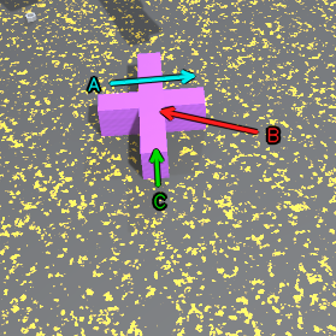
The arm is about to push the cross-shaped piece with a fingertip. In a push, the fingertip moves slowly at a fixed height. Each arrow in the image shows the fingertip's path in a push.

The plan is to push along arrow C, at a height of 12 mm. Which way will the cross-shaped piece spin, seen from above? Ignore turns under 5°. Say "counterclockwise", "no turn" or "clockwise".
no turn
